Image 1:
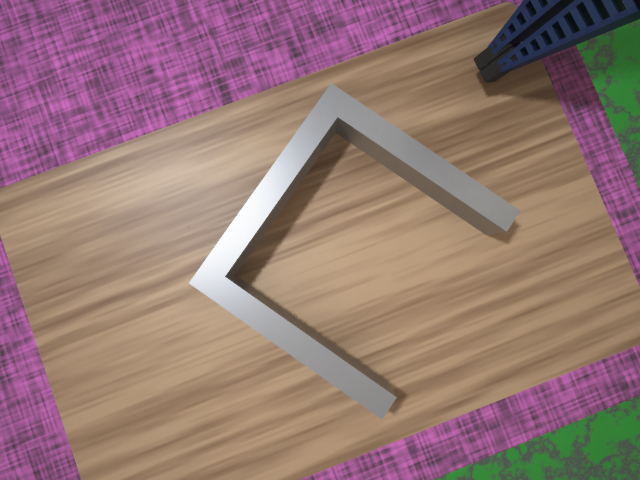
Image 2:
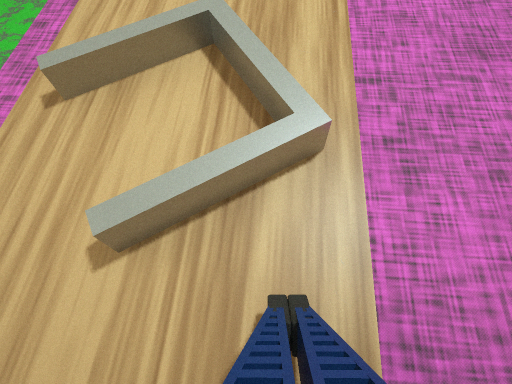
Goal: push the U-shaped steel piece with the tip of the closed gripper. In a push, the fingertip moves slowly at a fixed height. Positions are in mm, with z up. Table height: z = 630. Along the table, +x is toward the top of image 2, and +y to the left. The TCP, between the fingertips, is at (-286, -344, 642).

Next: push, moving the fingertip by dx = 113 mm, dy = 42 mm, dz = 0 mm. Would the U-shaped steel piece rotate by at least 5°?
No

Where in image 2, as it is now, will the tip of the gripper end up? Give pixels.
(214, 126)

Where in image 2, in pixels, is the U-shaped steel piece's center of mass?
(201, 91)

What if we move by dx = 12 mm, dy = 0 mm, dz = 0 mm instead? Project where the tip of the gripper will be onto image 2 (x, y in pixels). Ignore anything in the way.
(285, 282)

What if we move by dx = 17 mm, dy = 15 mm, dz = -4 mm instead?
(256, 274)
